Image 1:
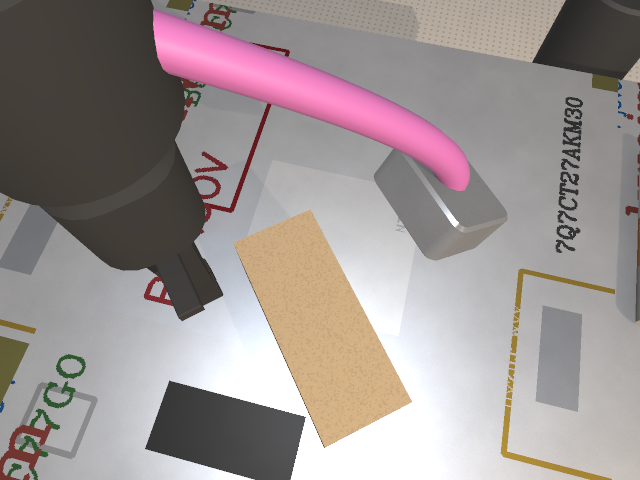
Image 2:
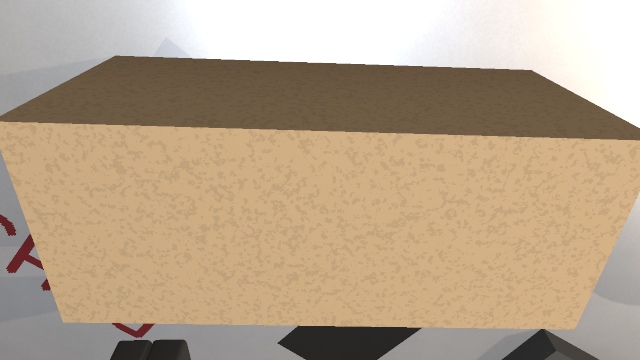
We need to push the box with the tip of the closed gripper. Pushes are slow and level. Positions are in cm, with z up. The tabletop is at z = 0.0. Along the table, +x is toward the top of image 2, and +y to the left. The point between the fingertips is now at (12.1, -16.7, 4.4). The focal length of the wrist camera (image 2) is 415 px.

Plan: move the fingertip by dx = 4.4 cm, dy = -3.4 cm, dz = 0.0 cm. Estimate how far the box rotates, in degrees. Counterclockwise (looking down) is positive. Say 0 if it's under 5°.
-13
